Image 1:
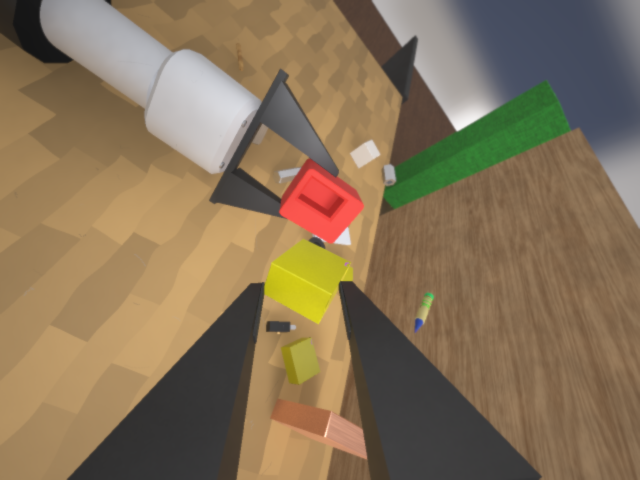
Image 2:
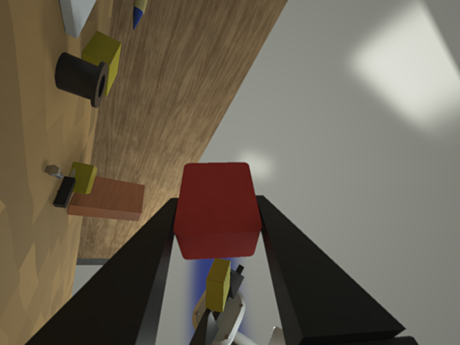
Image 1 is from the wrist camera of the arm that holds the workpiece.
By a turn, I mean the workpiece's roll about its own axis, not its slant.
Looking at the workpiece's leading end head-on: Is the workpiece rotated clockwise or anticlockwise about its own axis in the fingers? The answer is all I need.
Anticlockwise
